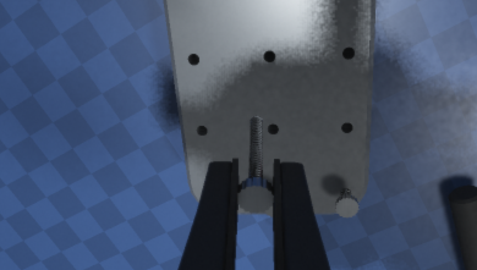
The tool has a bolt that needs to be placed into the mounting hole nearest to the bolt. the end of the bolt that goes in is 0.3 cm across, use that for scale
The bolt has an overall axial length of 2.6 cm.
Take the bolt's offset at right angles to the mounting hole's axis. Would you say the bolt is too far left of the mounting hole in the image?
No
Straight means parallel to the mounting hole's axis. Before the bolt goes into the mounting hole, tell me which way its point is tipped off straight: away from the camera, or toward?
Toward
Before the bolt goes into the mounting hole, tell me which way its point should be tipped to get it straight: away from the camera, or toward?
Away
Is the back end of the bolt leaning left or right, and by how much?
Right, 9°
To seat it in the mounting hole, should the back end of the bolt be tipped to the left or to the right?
left
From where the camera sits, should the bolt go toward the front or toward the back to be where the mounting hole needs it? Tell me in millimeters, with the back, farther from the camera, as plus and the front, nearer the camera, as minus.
-4.3 mm
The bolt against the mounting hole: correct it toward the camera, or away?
toward the camera
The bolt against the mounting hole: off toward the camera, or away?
away
